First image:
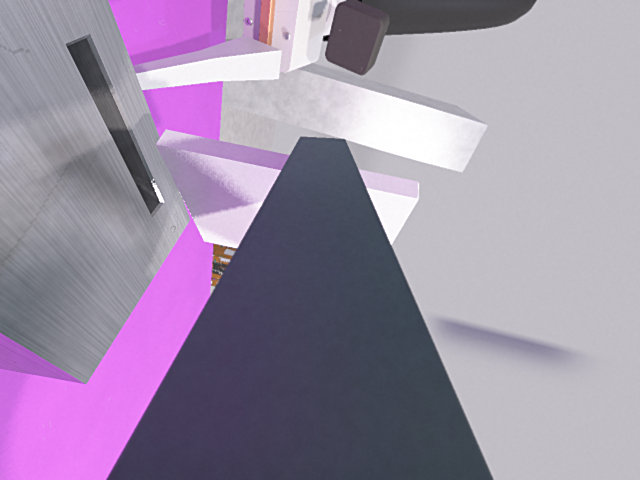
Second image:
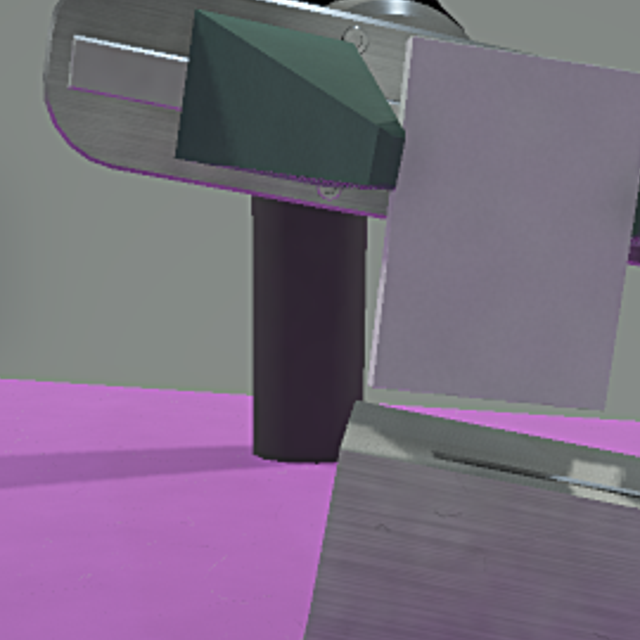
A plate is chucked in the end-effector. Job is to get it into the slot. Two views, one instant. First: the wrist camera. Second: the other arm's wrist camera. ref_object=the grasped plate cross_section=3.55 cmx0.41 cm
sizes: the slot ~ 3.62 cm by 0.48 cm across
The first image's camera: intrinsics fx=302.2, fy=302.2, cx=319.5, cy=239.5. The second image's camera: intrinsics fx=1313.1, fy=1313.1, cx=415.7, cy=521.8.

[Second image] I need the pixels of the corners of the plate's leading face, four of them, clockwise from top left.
(367, 384), (595, 407), (604, 411), (372, 388)

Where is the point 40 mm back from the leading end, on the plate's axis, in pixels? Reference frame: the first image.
(355, 231)

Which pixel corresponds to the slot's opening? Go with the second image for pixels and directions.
(553, 478)

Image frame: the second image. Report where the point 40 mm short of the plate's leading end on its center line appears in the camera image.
(524, 118)

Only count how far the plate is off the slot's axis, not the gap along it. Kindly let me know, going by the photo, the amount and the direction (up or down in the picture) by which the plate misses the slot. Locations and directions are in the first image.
Down, 9.8 mm

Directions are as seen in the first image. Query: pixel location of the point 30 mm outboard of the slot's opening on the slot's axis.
(268, 161)

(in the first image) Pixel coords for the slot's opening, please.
(127, 143)

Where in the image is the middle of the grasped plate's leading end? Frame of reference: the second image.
(487, 397)

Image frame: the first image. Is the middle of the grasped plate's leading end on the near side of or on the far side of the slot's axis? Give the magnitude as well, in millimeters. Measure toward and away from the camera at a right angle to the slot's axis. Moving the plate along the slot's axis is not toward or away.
far side, 7.5 mm

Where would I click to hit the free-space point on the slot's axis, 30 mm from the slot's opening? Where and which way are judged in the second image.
(599, 279)

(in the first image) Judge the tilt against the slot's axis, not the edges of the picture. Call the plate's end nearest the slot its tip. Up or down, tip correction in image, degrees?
Down 4.2°

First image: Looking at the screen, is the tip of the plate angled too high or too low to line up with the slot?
Too high

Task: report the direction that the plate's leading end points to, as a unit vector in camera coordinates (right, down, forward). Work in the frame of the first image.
[-0.98, -0.21, 0.02]

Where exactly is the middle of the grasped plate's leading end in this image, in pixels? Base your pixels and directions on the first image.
(188, 196)

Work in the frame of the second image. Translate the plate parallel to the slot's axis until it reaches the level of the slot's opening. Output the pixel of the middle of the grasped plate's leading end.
(473, 461)

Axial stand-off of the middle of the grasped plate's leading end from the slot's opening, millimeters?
9.8 mm

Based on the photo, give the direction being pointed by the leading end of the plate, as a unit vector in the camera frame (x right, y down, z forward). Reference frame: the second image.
[-0.12, 0.97, 0.21]

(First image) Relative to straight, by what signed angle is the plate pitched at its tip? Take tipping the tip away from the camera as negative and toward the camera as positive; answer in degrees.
+1.6°

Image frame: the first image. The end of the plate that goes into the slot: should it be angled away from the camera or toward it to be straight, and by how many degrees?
Away from the camera, 1.6°

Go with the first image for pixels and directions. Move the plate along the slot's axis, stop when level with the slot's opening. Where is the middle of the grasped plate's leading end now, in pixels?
(148, 190)

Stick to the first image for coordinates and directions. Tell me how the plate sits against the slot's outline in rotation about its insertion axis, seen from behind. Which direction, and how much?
Counterclockwise, 11.7 degrees
